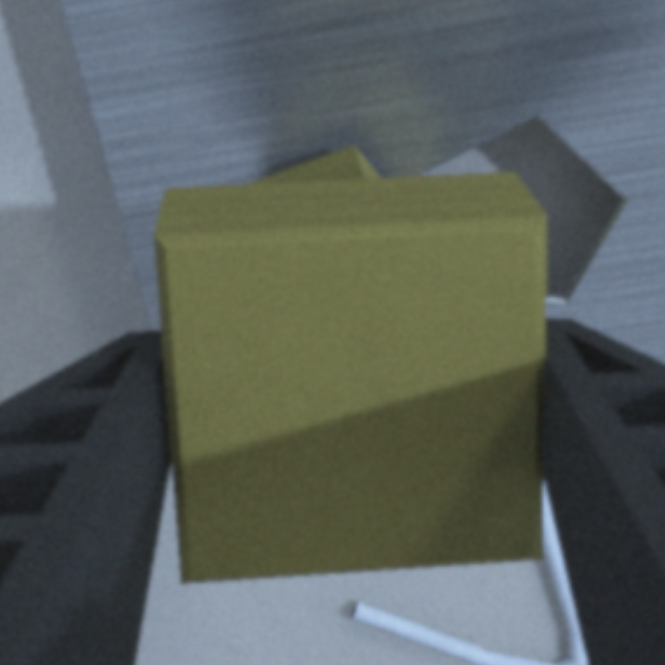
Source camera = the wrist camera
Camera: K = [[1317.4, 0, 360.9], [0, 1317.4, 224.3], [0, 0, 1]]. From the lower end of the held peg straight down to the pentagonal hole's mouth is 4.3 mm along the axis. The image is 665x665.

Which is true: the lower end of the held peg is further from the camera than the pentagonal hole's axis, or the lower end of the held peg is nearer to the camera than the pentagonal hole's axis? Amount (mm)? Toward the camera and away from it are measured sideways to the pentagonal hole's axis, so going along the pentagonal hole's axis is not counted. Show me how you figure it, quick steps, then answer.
Leading end at (327, 231), pentagonal hole at (519, 216)
Gap along the axis ≈ 4.3 mm
Pushed straight in, it lands at (329, 218)
Its miss has a component of 4.1 px further from the camera
Scale that way ≈ 7.12 px/mm
Offset = 4.1 / 7.12 = 0.6 mm
So: further, 0.6 mm
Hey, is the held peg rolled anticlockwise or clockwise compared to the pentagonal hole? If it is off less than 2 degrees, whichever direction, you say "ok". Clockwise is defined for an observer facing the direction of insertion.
clockwise
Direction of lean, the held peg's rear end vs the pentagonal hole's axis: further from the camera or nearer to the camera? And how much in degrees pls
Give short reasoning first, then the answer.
If it were straight, the held peg would be seen about 22° from end-on
It's seen about 17° from end-on
Its rear end leans 22 - 17 = 5° nearer to the camera, so its leading end points further from the camera
So: nearer, 5 degrees
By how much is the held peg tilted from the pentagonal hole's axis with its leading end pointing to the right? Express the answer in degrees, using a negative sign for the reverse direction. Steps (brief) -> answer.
Leading end at (327, 231)
50 mm back along its center line: (355, 389)
If it were straight, that would be at (288, 432)
The difference has a component of 67.4 px to the right
At about 10.79 px/mm, that's 67.4 / 10.79 = 6.2 mm
Its rear end leans asin(6.2 / 50) = 7° that way, so its leading end points to the left
So: -7
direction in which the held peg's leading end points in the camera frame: [-0.08, -0.29, 0.96]
